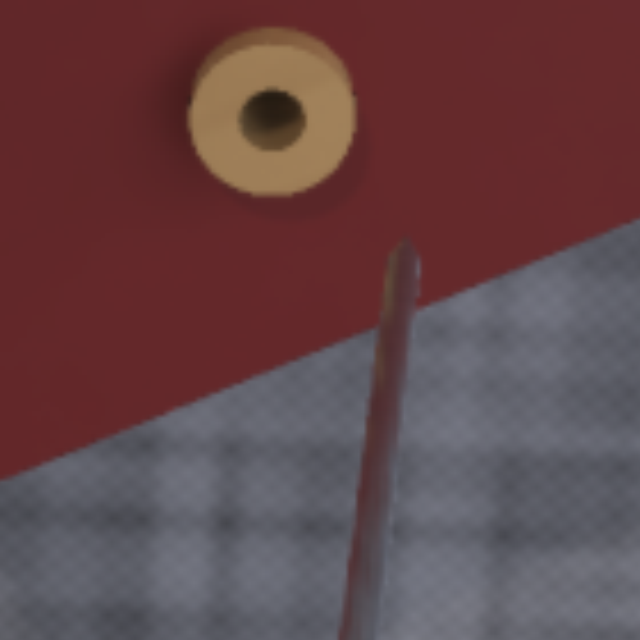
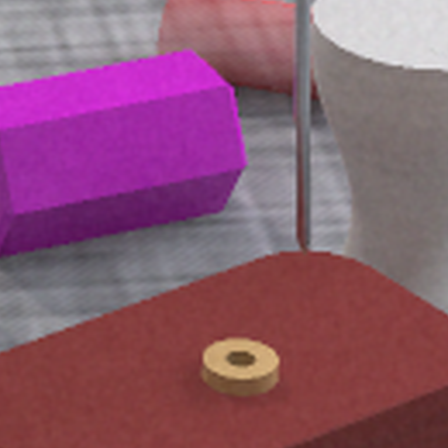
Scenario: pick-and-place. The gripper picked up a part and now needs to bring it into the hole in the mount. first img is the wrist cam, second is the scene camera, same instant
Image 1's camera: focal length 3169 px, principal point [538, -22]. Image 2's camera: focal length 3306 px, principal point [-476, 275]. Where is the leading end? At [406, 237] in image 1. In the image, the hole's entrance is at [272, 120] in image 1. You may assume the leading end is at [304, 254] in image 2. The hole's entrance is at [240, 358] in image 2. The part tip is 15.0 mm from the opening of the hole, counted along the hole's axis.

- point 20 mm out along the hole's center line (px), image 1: [271, 270]
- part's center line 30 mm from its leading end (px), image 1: [365, 581]
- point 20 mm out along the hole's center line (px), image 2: [248, 223]
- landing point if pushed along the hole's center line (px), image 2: [297, 355]
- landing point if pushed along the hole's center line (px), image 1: [397, 128]
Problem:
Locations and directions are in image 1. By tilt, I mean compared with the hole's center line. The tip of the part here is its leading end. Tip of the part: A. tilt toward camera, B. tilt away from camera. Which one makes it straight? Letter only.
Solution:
B
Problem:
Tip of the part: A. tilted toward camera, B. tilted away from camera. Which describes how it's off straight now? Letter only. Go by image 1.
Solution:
A
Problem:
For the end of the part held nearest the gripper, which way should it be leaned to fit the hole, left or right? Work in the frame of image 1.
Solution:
right
